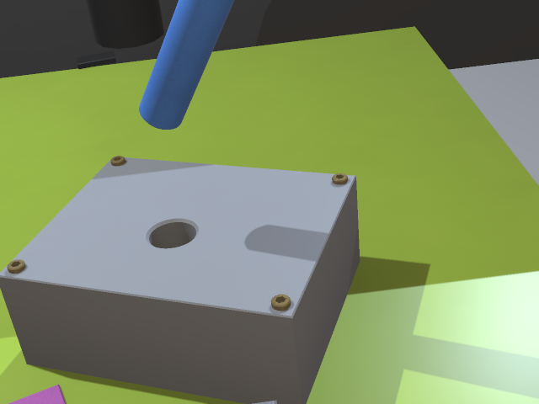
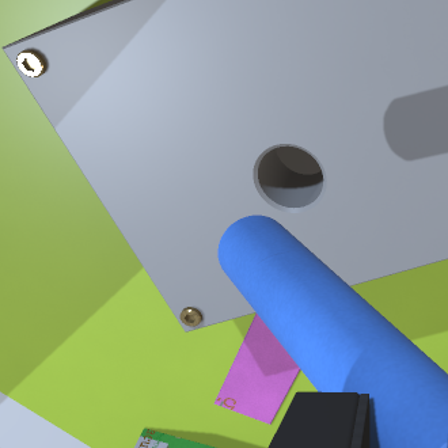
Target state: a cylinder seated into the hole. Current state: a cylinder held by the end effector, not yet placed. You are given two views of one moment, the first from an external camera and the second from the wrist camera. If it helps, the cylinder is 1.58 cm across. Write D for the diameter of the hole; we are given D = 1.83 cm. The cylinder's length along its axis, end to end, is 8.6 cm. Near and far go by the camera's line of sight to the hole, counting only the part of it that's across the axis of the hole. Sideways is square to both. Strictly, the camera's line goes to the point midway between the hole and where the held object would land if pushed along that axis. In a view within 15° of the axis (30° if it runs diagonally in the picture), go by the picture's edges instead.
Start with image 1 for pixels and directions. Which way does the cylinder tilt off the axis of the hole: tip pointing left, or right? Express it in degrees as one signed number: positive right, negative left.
-24
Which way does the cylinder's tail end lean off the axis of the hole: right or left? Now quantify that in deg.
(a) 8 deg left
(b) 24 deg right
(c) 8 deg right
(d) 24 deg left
b
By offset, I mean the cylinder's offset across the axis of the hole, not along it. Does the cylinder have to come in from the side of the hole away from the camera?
Yes
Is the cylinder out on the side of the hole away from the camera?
Yes
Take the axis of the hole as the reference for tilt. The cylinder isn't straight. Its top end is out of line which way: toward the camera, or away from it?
toward
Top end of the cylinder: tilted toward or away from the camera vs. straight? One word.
toward
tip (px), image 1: (159, 116)
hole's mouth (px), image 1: (172, 233)
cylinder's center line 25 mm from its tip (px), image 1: (181, 63)
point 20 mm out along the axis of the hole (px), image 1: (163, 188)
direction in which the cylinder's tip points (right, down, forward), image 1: [-0.38, 0.64, 0.67]
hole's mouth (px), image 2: (290, 179)
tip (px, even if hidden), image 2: (252, 248)
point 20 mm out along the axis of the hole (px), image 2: (276, 210)
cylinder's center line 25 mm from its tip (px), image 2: (294, 292)
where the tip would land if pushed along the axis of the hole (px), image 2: (290, 165)
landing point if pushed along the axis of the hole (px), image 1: (180, 228)
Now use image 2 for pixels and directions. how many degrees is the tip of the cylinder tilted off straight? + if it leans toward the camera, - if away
-20°
